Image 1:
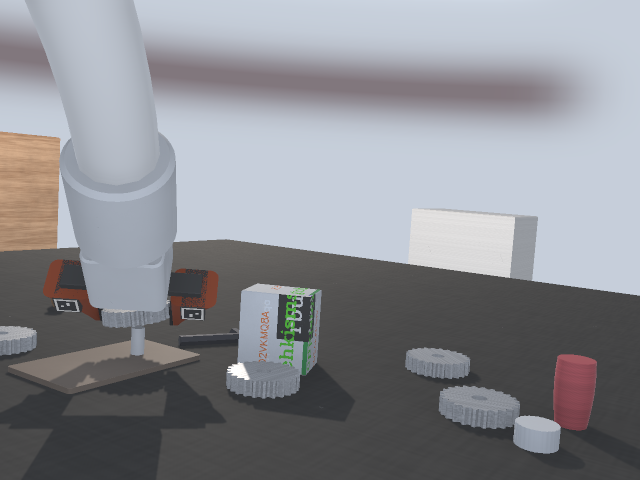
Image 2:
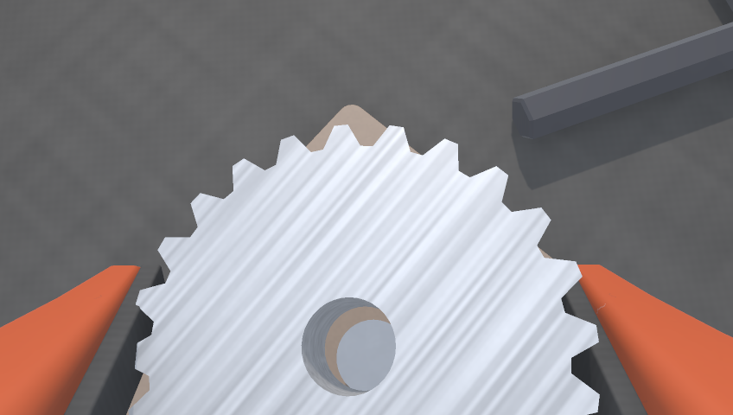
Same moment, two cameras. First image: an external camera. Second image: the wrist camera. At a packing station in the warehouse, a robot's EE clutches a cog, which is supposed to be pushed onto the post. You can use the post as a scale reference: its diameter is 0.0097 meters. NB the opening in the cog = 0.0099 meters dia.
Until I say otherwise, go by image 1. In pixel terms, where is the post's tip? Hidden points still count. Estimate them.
[138, 327]
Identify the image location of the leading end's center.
[137, 319]
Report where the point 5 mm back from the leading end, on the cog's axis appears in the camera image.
[136, 313]
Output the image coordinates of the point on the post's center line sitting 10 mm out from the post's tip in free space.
[138, 314]
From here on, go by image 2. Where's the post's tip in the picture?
[373, 357]
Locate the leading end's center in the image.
[364, 347]
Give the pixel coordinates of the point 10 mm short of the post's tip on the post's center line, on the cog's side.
[373, 357]
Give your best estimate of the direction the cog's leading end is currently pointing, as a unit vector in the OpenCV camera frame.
[0.16, 0.26, 0.95]
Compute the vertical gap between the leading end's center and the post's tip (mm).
6 mm
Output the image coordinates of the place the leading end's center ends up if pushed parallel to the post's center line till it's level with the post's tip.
[365, 348]
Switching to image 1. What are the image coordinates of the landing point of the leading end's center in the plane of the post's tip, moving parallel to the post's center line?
[137, 327]
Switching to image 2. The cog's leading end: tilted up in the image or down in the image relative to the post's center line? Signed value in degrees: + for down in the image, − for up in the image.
0
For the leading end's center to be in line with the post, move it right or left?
Right
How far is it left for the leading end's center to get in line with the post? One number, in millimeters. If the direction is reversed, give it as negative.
-1
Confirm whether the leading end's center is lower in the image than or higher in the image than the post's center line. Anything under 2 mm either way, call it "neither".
neither
